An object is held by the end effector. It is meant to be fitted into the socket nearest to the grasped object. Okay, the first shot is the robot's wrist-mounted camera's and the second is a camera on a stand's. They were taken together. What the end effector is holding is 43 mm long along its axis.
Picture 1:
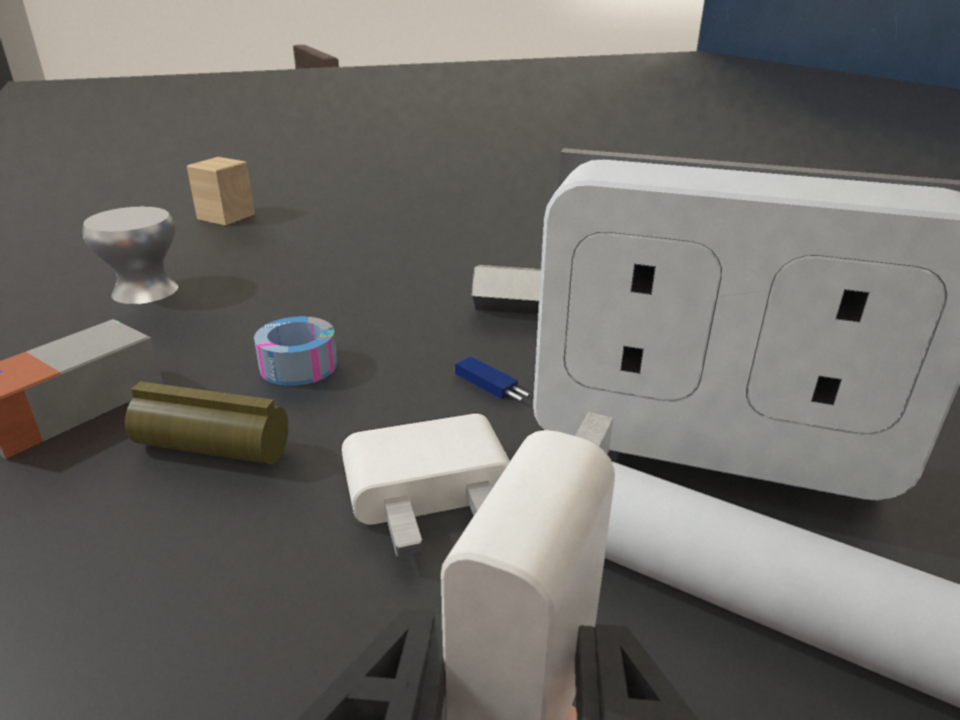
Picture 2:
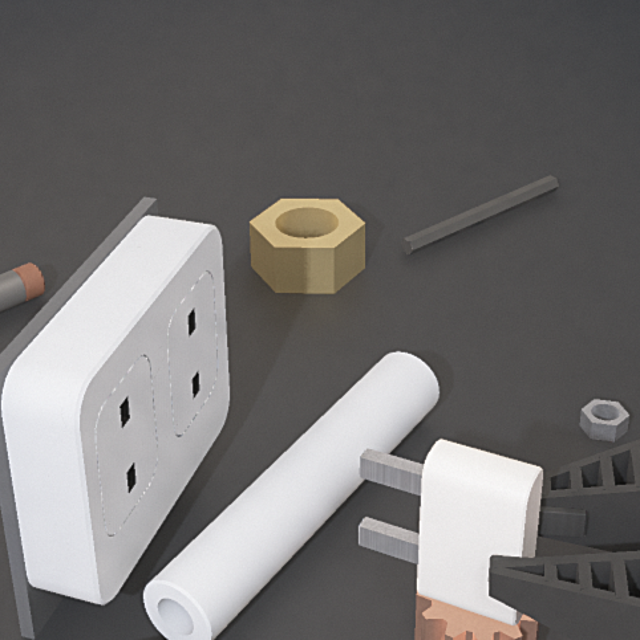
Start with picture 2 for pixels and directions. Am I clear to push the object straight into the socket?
Not yet. Tilt the object's rear end 5° toward the top of the picture and 5° away from the viewer, pivoting on its tip. Then push it straight in.
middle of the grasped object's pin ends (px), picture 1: [593, 482]
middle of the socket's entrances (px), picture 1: [637, 320]
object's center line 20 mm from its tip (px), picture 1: [554, 564]
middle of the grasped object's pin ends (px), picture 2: [361, 496]
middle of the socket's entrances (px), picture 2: [128, 445]
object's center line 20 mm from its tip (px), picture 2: [437, 520]
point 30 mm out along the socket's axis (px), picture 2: [233, 468]
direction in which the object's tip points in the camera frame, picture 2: [-0.87, -0.22, 0.45]
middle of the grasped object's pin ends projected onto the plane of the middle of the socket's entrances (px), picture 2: [128, 445]
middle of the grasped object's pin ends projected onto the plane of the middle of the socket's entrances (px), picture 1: [637, 321]

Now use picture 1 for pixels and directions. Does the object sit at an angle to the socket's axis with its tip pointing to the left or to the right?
right

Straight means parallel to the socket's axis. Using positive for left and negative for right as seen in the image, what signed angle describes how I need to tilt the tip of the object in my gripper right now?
7°
